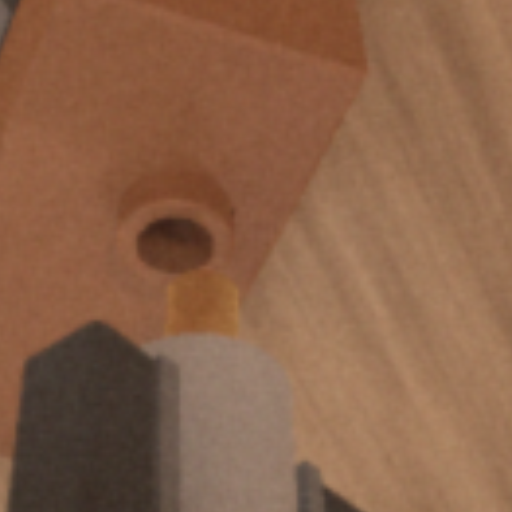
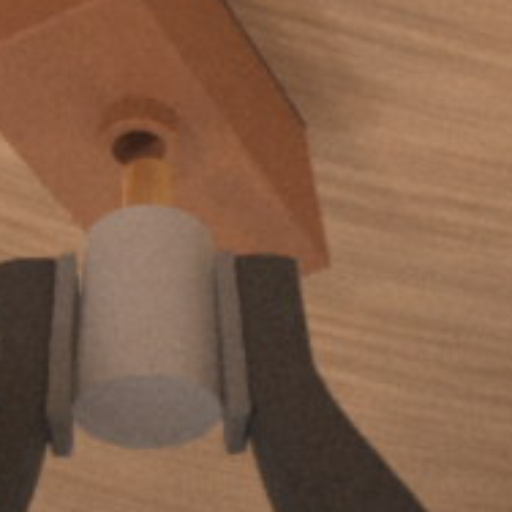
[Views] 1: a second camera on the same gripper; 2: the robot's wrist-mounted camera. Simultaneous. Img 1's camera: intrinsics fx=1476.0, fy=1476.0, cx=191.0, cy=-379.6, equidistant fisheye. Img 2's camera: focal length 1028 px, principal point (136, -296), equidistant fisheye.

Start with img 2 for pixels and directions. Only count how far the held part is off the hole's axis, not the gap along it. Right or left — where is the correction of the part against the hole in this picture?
Left
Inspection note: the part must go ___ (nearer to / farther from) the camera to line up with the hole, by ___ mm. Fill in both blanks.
Farther from, 3 mm
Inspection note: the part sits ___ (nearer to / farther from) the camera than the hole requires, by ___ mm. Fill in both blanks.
Nearer to, 3 mm
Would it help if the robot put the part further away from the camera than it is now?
Yes
